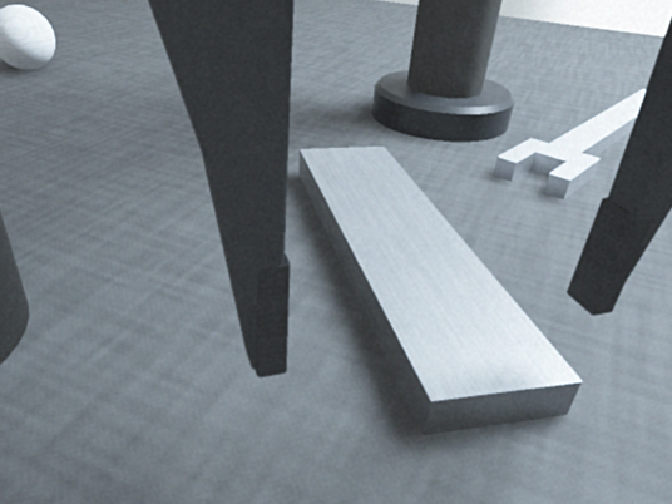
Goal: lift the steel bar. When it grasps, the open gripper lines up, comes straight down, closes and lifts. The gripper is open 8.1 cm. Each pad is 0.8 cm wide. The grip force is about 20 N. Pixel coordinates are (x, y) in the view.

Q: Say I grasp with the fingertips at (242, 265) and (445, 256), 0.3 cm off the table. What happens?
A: A finger hits the steel bar on the way in.
